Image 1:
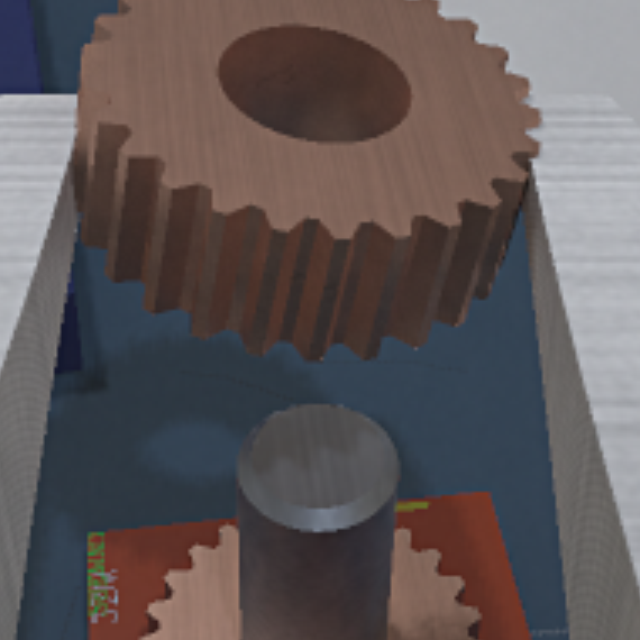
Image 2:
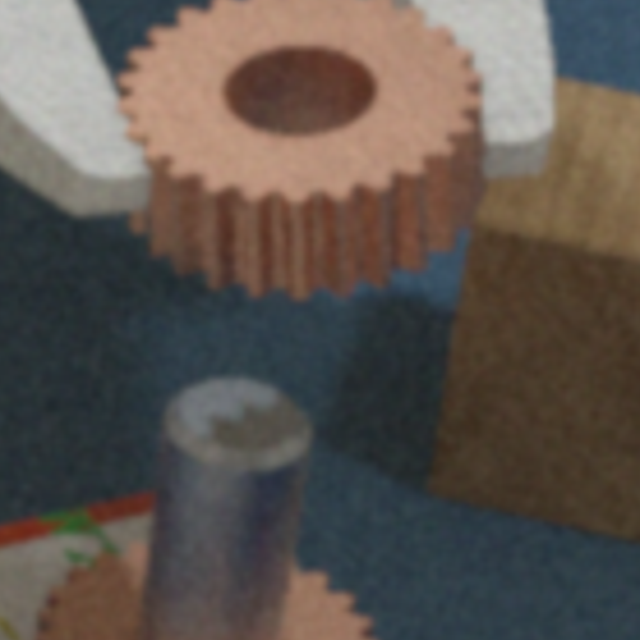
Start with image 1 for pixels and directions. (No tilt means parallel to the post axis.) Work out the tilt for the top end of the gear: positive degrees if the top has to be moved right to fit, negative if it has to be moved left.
-9°
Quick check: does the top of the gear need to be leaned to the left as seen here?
Yes.
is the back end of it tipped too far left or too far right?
right
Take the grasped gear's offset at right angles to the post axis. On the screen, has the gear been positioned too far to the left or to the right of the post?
It has been positioned too far to the left.
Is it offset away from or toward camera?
Away
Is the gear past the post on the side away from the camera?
Yes
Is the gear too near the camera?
No
